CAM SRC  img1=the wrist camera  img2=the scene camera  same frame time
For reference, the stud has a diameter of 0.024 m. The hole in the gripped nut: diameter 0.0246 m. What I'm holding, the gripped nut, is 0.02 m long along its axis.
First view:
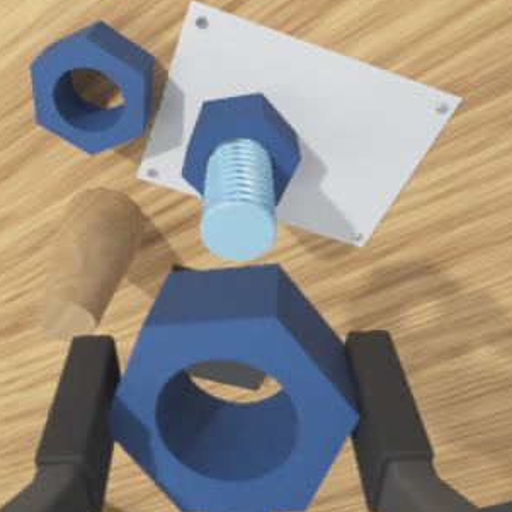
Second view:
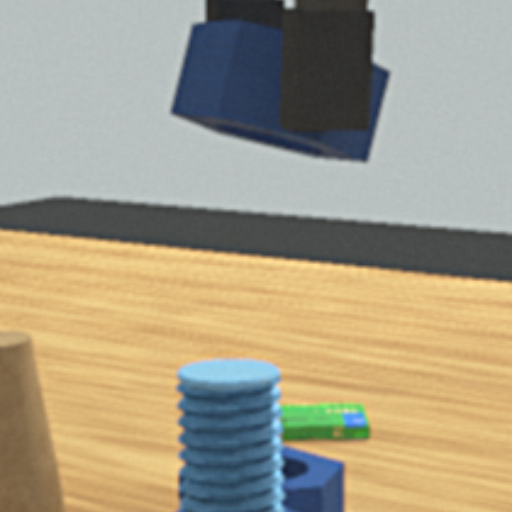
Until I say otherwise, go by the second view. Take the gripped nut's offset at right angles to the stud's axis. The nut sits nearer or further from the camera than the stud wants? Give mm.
Further, 2.7 mm.

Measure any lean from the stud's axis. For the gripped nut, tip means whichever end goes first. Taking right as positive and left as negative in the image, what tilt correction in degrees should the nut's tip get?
15°

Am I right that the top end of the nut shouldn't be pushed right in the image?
Yes

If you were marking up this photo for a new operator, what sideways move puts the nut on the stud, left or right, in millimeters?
Left, 9.8 mm

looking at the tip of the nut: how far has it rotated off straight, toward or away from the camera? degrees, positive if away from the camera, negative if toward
-10°
